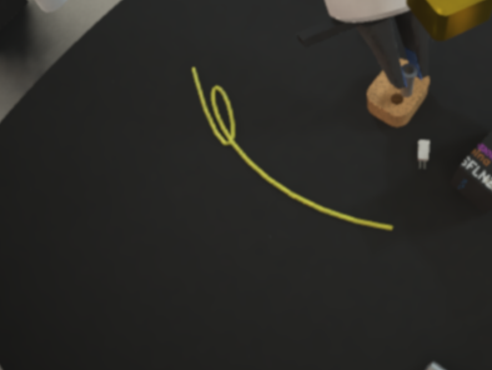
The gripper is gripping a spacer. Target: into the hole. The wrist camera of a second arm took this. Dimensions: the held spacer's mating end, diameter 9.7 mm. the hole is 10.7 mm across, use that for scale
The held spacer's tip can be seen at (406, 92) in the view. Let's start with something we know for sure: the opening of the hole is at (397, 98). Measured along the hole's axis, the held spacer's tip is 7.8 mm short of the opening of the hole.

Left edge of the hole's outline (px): (390, 98)
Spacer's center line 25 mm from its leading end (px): (408, 73)
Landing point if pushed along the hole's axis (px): (405, 97)
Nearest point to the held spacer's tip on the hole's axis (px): (397, 94)
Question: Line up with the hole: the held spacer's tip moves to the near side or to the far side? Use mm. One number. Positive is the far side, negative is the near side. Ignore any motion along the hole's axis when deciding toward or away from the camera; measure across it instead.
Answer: -2.4
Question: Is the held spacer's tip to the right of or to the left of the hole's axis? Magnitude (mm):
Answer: Right, 6.7 mm
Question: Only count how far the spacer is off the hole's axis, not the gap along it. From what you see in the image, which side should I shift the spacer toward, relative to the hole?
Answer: The left
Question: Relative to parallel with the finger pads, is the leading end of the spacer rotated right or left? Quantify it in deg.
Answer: Left, 2 deg
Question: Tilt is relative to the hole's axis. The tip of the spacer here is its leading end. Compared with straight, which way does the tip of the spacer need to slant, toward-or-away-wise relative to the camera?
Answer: Away from the camera
